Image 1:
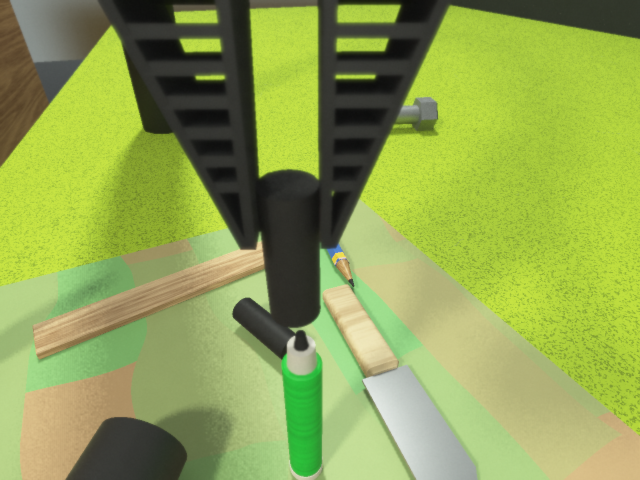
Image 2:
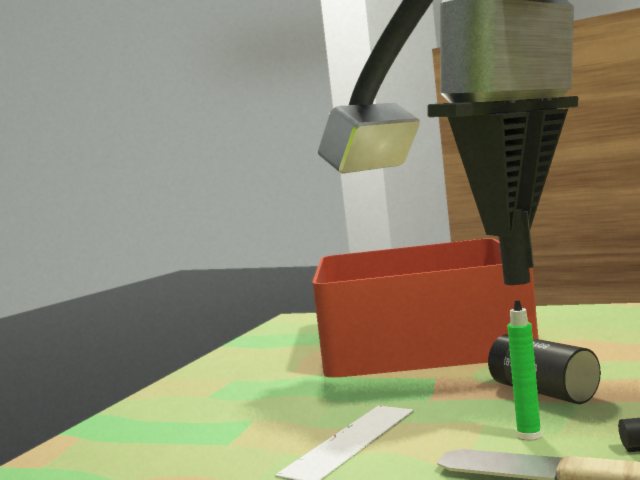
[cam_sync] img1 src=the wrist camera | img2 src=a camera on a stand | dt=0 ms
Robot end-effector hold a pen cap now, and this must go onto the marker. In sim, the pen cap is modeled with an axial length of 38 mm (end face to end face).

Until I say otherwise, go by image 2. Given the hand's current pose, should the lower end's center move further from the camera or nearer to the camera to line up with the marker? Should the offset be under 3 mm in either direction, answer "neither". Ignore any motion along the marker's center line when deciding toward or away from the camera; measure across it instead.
neither
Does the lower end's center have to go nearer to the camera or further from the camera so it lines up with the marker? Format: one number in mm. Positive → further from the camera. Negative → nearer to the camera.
-0.8
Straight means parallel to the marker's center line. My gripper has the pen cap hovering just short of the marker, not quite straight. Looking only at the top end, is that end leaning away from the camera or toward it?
Away from the camera.
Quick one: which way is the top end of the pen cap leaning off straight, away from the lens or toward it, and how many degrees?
Away from the lens, 2°
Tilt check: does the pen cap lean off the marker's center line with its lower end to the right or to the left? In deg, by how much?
Right, 1 deg
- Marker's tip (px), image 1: (300, 333)
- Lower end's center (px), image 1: (295, 309)
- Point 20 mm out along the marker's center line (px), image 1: (298, 278)
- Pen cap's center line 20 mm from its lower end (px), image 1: (291, 250)
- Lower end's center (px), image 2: (517, 283)
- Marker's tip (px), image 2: (517, 300)
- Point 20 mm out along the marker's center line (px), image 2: (513, 263)
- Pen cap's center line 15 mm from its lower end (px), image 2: (514, 254)
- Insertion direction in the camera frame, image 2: [0.12, 0.99, 0.10]
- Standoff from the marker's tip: 9.2 mm
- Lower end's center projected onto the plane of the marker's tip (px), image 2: (518, 300)
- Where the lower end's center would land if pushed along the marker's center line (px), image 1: (296, 332)
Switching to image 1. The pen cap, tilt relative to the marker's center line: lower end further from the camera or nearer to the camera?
Further
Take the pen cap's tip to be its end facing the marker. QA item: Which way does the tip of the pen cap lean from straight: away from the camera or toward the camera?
The tip leans 2° away from the camera.
